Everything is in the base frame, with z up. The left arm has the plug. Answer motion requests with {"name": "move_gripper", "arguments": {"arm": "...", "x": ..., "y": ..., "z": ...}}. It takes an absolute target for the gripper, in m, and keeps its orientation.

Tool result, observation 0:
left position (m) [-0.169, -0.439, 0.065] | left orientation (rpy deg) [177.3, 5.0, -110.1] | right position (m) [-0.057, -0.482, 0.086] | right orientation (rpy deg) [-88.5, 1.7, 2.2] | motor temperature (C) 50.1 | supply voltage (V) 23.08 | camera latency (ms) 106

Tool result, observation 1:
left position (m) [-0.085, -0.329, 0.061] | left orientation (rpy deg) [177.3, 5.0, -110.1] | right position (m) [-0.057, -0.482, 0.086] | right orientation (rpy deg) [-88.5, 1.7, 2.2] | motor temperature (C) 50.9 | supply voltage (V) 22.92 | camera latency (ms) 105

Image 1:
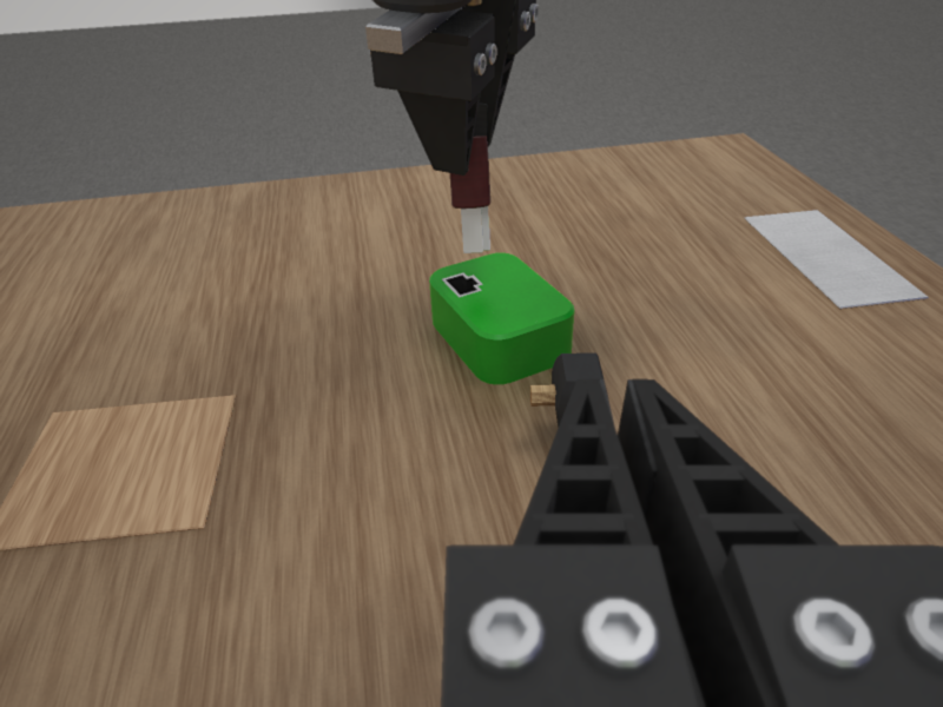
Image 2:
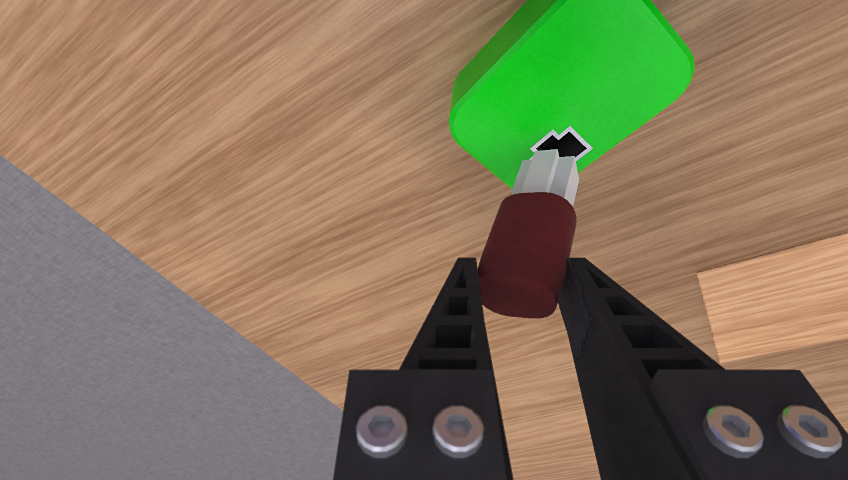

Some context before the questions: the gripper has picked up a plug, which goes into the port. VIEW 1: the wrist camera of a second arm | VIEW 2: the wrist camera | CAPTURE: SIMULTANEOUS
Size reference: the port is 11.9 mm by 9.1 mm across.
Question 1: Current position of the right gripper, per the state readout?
[-0.057, -0.482, 0.086]
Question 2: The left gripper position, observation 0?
[-0.169, -0.439, 0.065]
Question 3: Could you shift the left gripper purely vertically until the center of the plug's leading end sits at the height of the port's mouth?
{"name": "move_gripper", "arguments": {"arm": "left", "x": -0.085, "y": -0.329, "z": 0.049}}
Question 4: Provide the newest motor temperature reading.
50.9 C
